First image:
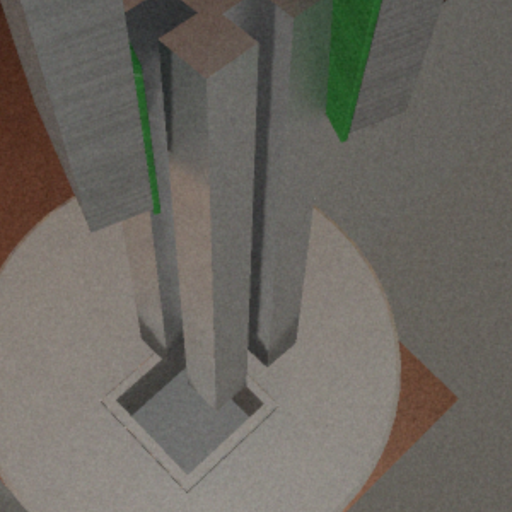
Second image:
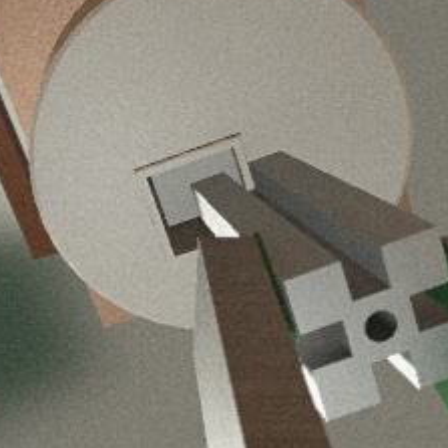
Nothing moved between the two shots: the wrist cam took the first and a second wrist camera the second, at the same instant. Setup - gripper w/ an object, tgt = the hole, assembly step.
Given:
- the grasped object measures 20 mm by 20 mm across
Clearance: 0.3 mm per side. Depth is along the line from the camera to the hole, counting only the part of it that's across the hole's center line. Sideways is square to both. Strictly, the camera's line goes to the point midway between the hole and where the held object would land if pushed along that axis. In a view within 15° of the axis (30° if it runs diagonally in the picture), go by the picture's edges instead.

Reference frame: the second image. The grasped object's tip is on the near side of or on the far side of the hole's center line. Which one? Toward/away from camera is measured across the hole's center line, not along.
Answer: near side
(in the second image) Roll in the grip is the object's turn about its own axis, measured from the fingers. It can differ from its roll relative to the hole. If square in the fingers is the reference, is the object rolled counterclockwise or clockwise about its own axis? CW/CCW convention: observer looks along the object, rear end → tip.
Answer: counterclockwise
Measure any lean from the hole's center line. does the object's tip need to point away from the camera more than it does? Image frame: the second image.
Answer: no
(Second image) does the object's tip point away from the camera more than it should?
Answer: yes
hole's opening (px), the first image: (190, 401)
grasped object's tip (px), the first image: (218, 341)
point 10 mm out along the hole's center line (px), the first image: (189, 388)
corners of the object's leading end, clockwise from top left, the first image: (141, 339), (221, 275), (296, 343), (216, 411)
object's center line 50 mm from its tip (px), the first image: (215, 169)
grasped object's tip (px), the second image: (249, 211)
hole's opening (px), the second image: (203, 203)
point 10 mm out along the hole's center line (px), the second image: (207, 218)
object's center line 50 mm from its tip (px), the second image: (312, 266)
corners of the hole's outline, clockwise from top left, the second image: (146, 177), (233, 147), (259, 228), (174, 257)
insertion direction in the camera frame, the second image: [-0.01, -0.45, 0.89]
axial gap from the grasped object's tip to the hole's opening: 17 mm
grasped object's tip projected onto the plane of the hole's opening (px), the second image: (238, 185)
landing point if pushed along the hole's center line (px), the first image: (217, 367)
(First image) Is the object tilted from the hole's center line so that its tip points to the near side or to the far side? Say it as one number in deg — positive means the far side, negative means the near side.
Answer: -10
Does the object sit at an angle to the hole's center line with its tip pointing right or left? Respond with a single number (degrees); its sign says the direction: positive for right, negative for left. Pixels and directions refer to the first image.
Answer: 1
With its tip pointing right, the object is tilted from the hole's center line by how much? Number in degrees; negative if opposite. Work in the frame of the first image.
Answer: 1
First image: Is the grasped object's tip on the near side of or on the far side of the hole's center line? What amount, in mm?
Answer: far side, 7 mm
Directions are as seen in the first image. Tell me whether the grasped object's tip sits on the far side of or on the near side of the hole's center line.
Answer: far side
